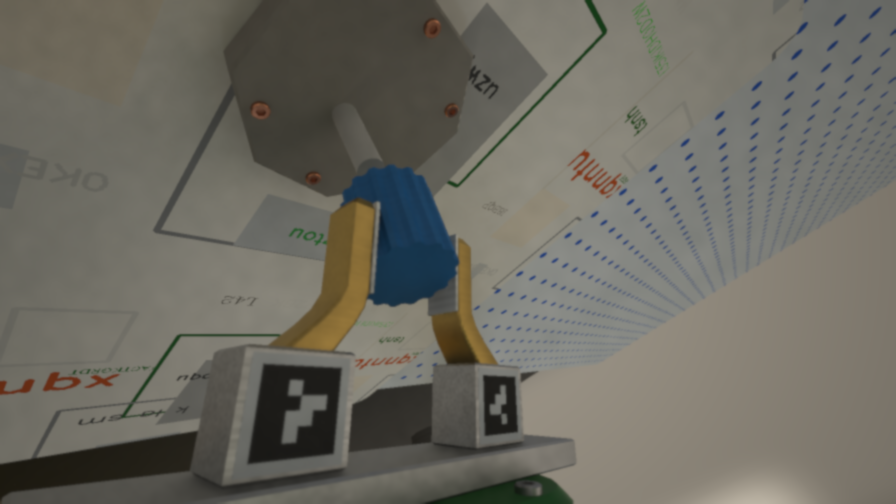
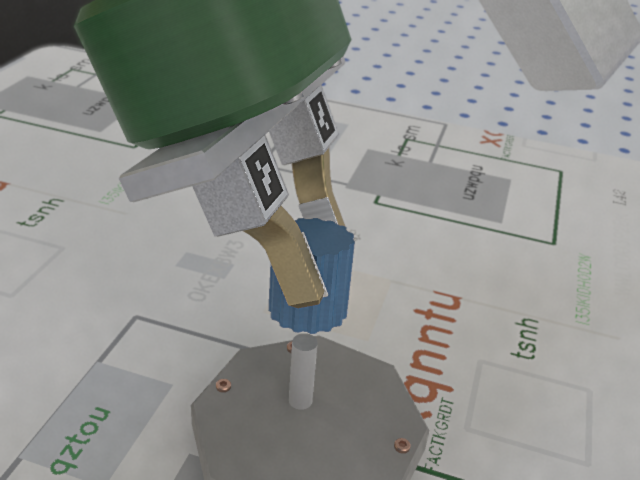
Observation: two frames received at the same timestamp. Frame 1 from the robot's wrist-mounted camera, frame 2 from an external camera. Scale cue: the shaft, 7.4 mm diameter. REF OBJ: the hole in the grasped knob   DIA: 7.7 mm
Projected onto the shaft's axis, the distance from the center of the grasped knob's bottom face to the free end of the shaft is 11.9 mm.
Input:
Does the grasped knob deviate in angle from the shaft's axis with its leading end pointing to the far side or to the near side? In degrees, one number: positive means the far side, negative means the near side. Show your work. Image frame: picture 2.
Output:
If it were straight, the grasped knob would be seen about 49° from end-on
It's seen about 57° from end-on
Its back end leans 57 - 49 = 8° to the far side, so its leading end points to the near side
Answer: -8
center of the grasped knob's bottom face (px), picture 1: (386, 200)
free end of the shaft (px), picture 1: (370, 169)
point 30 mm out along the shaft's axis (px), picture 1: (413, 257)
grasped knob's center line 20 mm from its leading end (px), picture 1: (405, 263)
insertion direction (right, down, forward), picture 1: [-0.41, -0.76, 0.50]
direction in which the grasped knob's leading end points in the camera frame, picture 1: [-0.30, -0.75, 0.58]
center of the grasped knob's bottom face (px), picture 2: (307, 311)
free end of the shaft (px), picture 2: (305, 342)
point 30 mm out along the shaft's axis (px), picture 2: (311, 260)
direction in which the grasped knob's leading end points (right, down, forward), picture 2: [-0.07, 0.88, 0.46]
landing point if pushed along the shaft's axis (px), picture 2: (305, 342)
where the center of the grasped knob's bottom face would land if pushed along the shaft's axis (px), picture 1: (371, 169)
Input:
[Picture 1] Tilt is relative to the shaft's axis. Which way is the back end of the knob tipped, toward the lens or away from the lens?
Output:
Toward the lens
